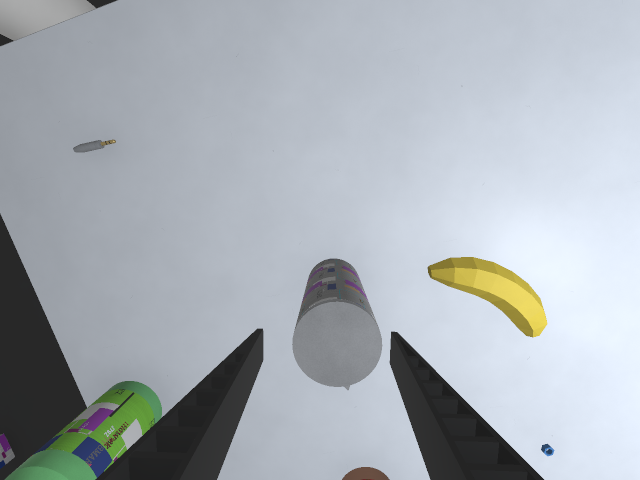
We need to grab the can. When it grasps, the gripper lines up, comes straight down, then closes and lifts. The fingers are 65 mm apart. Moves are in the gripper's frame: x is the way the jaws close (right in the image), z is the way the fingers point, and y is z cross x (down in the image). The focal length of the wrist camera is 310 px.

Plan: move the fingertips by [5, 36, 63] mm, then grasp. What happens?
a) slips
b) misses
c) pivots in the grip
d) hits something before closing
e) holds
a

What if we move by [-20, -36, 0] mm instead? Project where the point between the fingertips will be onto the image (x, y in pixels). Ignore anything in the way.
[287, 277]

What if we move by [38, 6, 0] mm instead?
[401, 358]

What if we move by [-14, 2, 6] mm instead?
[299, 343]

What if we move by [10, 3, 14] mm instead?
[343, 339]

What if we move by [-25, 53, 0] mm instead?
[278, 438]

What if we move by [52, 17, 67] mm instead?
[398, 326]

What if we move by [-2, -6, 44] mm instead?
[324, 305]

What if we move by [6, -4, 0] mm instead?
[339, 338]
